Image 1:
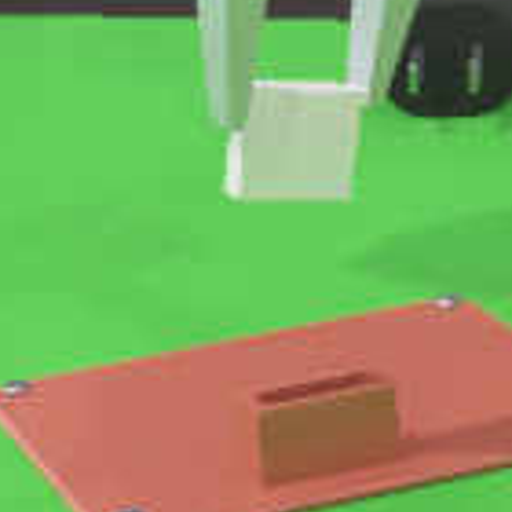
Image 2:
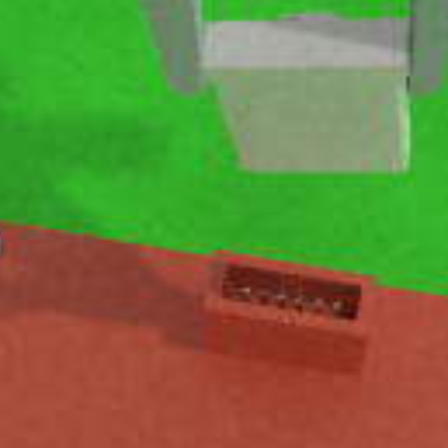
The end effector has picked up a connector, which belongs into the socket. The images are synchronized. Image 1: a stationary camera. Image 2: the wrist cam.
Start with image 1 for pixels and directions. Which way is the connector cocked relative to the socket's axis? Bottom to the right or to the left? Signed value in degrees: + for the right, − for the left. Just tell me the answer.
-10
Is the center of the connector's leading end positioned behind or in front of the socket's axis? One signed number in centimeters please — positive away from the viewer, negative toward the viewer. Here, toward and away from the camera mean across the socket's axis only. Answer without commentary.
-0.1
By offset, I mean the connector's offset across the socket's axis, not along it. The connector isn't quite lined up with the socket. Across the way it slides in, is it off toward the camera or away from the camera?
toward
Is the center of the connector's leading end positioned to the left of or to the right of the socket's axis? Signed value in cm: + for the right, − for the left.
-0.2
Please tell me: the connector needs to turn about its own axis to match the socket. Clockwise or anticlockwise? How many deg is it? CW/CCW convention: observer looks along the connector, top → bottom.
clockwise, 3°
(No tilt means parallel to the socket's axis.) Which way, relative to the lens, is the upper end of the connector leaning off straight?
Away from the lens
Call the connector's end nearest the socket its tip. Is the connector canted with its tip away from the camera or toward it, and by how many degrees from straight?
Tip toward the camera, 5°
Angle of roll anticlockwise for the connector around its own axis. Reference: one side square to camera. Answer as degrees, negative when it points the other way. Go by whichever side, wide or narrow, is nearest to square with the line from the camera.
26
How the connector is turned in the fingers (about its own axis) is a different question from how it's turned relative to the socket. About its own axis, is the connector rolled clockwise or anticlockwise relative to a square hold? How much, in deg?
clockwise, 7°
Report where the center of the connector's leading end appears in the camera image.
(287, 197)
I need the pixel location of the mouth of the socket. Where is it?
(315, 388)
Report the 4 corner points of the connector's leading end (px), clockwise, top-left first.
(223, 192), (336, 193), (350, 202), (236, 200)
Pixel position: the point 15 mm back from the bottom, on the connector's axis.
(299, 92)
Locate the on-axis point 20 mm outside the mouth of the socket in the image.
(307, 259)
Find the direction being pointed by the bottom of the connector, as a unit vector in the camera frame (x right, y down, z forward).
[-0.10, 0.91, 0.41]
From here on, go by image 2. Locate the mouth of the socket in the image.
(291, 292)
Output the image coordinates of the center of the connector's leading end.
(325, 153)
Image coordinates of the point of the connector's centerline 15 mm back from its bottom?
(305, 50)
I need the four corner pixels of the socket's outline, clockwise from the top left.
(227, 263), (362, 286), (356, 321), (219, 298)
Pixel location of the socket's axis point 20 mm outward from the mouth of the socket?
(298, 203)
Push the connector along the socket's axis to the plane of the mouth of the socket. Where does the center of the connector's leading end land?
(310, 295)
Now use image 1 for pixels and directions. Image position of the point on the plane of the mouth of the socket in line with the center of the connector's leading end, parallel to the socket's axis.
(299, 391)
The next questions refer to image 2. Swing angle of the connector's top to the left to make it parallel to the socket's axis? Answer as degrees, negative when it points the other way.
-11
